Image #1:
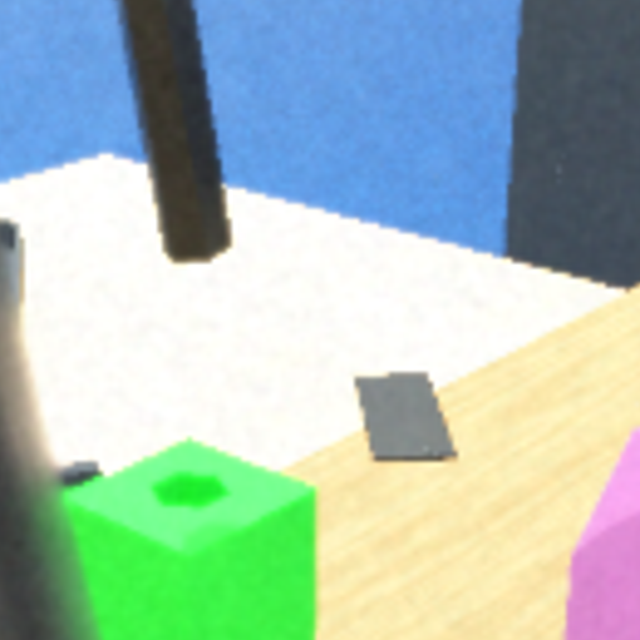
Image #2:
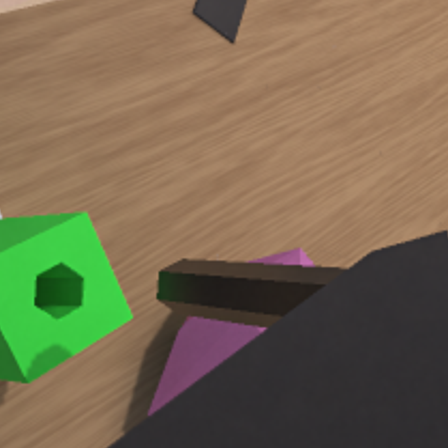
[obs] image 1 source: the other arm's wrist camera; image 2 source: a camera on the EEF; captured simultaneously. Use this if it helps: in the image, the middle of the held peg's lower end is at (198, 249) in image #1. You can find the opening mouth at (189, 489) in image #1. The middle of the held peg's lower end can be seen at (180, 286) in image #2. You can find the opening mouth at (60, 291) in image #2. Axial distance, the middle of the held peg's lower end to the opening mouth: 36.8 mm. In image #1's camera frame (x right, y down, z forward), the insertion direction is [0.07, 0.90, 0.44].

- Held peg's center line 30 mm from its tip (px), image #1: (161, 42)
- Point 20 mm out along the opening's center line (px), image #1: (186, 366)
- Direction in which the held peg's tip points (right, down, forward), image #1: [0.22, 0.84, 0.50]
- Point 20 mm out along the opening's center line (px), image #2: (115, 292)
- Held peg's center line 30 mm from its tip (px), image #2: (270, 295)
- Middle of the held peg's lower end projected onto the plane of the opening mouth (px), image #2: (72, 284)
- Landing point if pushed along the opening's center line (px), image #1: (203, 482)
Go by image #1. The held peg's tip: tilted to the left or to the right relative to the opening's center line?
Right
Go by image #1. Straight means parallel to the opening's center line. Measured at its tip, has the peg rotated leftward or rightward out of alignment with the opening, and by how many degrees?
Rightward, 8°
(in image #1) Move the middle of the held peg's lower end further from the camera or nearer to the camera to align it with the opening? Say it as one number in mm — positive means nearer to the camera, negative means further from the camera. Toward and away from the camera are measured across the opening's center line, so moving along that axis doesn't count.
2
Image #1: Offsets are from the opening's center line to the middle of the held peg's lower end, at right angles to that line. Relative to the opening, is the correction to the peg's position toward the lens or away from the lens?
Toward the lens
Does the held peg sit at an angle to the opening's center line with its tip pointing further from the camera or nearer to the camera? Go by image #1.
Further
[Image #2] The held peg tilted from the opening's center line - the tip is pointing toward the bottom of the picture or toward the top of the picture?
Up
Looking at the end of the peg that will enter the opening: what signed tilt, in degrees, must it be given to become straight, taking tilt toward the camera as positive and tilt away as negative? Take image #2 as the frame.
9°
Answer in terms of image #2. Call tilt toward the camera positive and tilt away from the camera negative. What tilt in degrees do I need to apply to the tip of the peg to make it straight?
+9°
